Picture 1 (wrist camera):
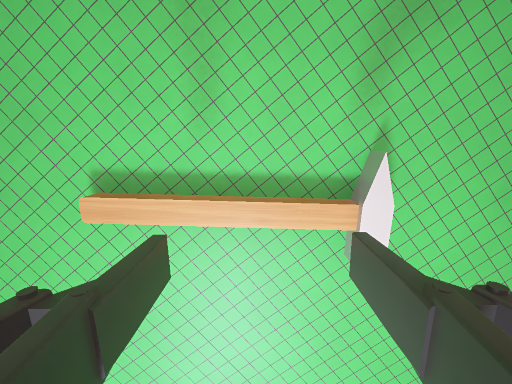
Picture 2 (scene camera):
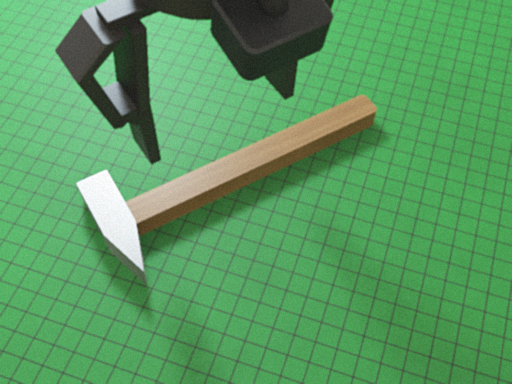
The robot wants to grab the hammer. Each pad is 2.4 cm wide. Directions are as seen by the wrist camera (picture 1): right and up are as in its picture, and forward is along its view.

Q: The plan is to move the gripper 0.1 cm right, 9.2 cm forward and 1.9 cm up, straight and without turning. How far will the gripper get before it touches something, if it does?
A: About 5.2 cm
